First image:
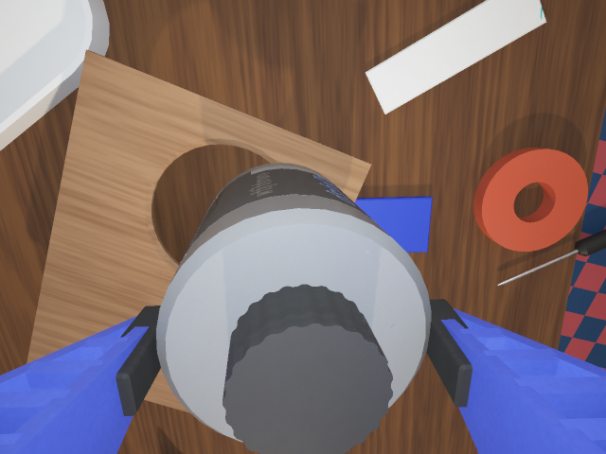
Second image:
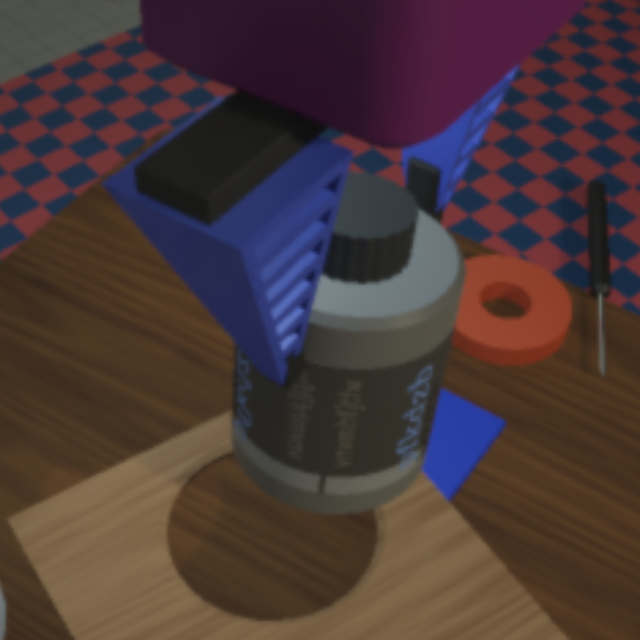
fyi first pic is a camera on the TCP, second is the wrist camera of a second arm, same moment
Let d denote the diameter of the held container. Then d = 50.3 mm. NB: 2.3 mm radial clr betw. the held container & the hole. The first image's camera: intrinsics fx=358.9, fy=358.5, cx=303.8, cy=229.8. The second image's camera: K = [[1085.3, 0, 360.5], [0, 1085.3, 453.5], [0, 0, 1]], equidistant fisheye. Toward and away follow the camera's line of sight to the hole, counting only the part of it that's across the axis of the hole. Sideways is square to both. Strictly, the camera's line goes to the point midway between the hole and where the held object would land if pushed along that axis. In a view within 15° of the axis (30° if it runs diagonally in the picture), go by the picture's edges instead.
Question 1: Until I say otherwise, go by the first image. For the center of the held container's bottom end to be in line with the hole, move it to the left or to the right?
left

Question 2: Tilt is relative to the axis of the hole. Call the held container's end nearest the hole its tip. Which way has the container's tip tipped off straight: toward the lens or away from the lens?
Away from the lens, by 2°.

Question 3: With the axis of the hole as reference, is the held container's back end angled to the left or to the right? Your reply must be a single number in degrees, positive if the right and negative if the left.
5
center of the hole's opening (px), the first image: (223, 219)
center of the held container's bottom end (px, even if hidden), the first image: (280, 235)
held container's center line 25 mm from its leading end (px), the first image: (285, 264)
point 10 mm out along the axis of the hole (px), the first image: (218, 227)
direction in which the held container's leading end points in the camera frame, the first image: [-0.12, -0.30, 0.94]
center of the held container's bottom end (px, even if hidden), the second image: (328, 443)
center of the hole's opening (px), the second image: (271, 524)
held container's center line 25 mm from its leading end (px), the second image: (337, 372)
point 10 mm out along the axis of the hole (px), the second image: (271, 502)
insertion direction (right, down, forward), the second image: [-0.05, 0.61, 0.79]
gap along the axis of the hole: 13 mm
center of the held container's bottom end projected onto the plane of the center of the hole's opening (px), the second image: (327, 473)
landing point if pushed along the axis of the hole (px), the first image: (282, 224)

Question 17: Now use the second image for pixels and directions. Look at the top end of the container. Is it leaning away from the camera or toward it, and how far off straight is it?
Away from the camera, 5 degrees

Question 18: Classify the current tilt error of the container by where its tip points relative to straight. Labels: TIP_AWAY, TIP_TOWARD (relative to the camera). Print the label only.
TIP_TOWARD
